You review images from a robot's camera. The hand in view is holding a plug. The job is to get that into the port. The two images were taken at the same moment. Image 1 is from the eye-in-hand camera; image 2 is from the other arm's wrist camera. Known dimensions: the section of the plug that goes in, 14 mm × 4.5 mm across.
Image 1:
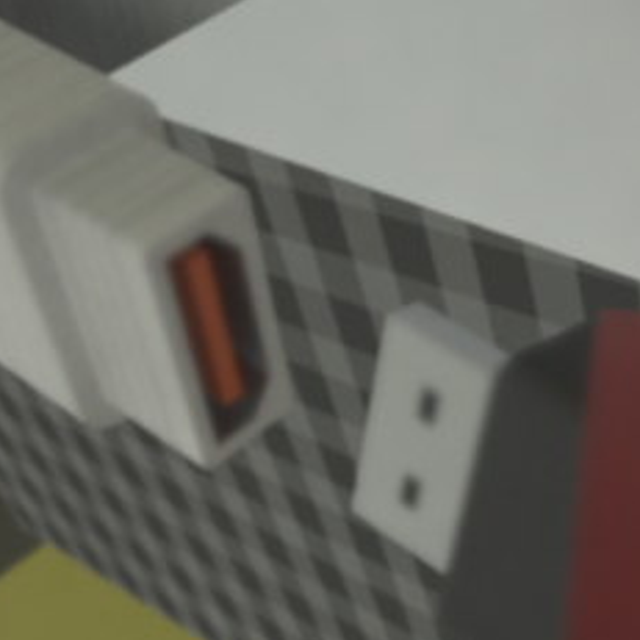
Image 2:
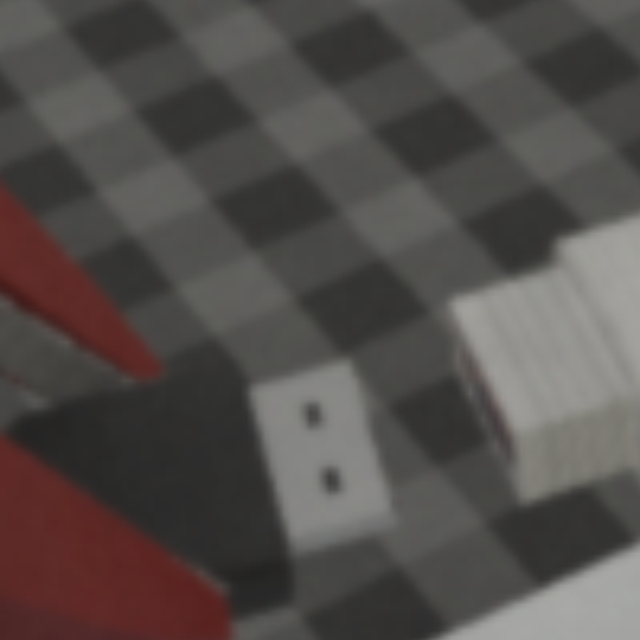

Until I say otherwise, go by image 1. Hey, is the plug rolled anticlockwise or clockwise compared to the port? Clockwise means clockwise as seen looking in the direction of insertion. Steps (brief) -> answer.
Across its tip, its midline runs from (373, 495) to (410, 302)
Matched to the port, that would run from (397, 478) to (384, 317)
So it's rolled about 18° clockwise
=> Clockwise
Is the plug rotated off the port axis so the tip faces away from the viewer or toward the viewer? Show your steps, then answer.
Tip at (391, 403)
10 mm back along its center line: (518, 485)
If it were straight, that would be at (517, 479)
The difference has a component of 4.7 px away from the viewer
At about 7.95 px/mm, that's 4.7 / 7.95 = 0.6 mm
Its tail end leans asin(0.6 / 10) = 3° that way, so its tip points toward the viewer
=> Toward
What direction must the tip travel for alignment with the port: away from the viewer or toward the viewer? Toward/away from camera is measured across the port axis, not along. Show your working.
Image 1: tip at (391, 403), port at (225, 337)
Image 2: tip at (374, 447), port at (485, 400)
Let g be the gap along the axis, d the offset away from image 1's camera, and s the offset downward in image 1
s ≈ -1.8 mm
In image 1 it looks 10.4 mm out along the axis: 0.76 g + 0.65 d + 0.01 s = 10.4
In image 2 it looks 9.8 mm out along the axis: 0.98 g + 0.17 d - 0.03 s = 9.8
Solving: g = 9.0 mm, d = 5.5 mm
=> Toward
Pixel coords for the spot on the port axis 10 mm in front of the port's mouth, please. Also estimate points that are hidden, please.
(343, 410)
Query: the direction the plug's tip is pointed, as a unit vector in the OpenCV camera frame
[-0.76, -0.52, 0.39]
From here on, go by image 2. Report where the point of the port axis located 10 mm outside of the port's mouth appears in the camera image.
(368, 437)
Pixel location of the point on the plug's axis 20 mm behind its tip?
(134, 514)
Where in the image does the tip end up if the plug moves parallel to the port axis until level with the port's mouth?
(476, 415)
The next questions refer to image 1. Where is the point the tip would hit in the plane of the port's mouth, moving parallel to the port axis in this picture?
(290, 342)
